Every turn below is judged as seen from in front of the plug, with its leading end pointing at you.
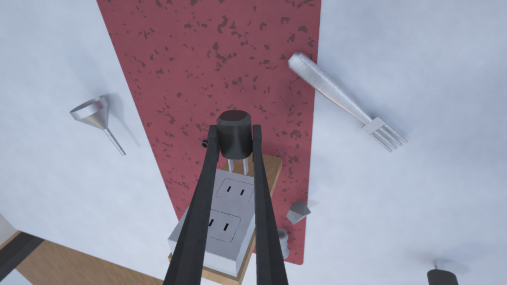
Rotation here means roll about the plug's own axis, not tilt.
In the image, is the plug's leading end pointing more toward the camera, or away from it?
away

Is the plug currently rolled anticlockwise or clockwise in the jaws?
anticlockwise

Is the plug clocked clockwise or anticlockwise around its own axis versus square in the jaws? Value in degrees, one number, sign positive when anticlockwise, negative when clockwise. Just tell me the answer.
16
